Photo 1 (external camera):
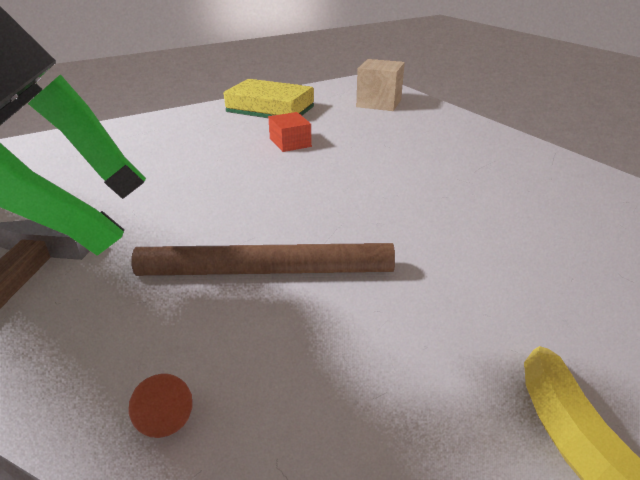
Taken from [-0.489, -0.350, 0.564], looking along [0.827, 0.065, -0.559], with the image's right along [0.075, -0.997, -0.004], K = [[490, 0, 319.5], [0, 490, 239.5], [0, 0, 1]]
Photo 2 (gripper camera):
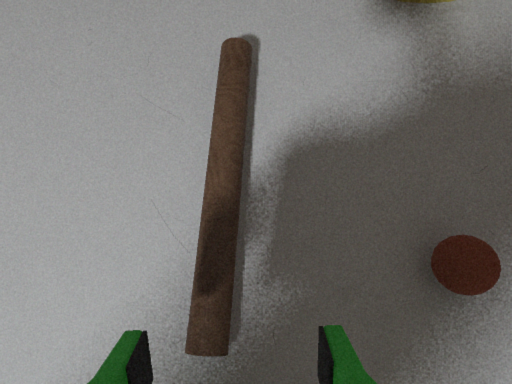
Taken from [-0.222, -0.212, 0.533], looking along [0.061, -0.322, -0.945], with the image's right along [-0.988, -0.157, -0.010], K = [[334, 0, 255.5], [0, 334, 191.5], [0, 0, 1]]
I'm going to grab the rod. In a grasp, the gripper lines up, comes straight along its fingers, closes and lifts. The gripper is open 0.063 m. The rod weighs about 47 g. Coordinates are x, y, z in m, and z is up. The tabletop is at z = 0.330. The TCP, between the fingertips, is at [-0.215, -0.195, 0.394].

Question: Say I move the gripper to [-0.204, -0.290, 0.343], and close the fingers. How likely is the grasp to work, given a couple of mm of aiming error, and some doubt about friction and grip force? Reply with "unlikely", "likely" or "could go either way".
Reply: likely

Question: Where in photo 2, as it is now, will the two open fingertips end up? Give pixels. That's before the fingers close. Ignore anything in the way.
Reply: [200, 172] and [302, 169]

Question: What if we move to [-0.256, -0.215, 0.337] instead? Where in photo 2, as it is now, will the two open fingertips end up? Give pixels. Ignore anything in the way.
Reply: [264, 314] and [379, 311]

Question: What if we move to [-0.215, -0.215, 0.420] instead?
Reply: [142, 296] and [337, 291]
